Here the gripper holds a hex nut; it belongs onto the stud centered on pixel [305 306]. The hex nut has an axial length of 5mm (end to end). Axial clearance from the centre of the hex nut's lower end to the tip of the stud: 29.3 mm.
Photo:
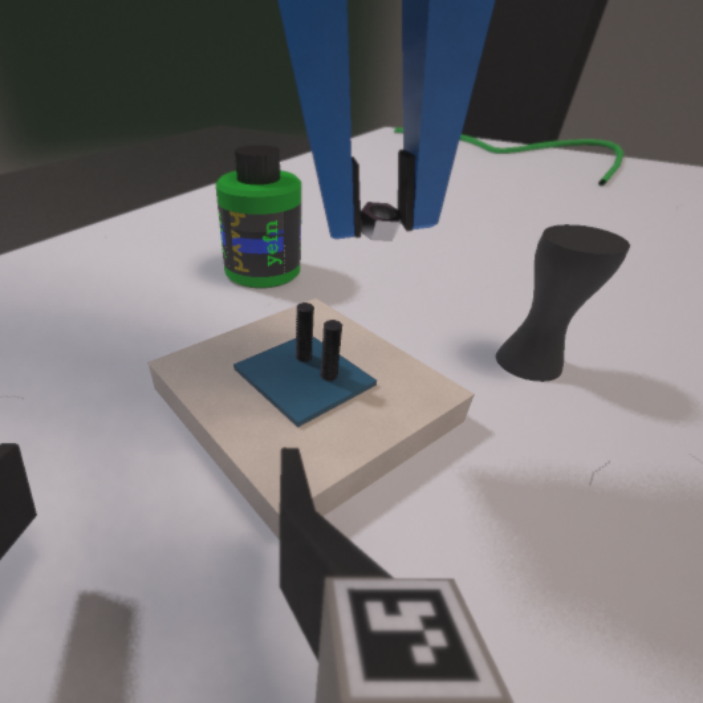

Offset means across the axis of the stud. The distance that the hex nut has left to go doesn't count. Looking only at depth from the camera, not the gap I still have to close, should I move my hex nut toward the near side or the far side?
Toward the far side.

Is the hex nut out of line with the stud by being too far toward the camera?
Yes

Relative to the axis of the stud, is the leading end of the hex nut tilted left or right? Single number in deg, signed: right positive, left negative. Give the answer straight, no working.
-9

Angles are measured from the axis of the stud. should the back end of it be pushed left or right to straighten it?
left

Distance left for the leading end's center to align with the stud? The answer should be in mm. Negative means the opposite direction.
19
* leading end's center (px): (376, 231)
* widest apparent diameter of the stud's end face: 18 px
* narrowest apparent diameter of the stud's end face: 9 px
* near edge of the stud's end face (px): (304, 311)
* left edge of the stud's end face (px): (296, 306)
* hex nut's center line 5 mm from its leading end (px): (382, 212)
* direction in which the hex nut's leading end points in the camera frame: [-0.13, 0.63, 0.77]
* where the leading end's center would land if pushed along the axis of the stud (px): (363, 330)
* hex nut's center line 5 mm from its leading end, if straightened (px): (379, 210)
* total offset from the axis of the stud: 22 mm
